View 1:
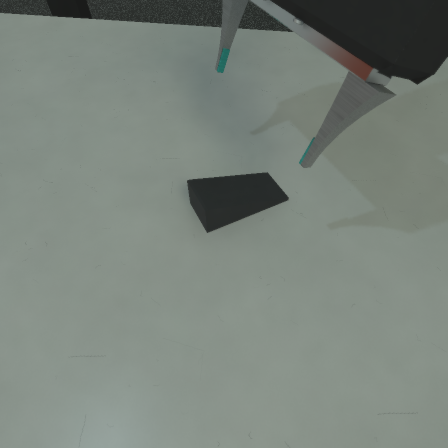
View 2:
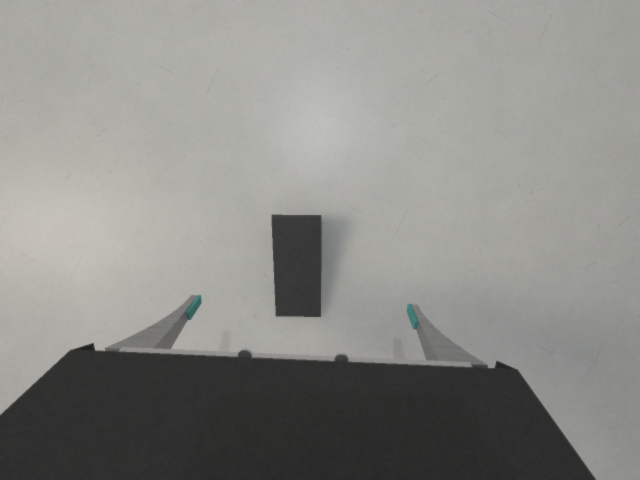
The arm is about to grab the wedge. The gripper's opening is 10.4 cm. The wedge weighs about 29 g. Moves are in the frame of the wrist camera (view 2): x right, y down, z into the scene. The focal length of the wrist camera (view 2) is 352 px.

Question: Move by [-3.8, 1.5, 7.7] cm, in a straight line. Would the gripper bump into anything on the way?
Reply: Yes

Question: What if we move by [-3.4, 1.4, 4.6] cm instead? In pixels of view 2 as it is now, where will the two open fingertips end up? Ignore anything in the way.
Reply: [172, 309] and [335, 315]

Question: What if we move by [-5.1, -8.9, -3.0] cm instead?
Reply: [57, 100] and [302, 108]

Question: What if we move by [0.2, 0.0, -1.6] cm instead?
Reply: [193, 304] and [419, 314]

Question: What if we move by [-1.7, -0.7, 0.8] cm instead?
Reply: [175, 283] and [371, 291]

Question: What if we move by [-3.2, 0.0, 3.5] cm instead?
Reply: [168, 289] and [339, 296]

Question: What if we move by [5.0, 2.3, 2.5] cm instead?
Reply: [303, 331] and [483, 339]
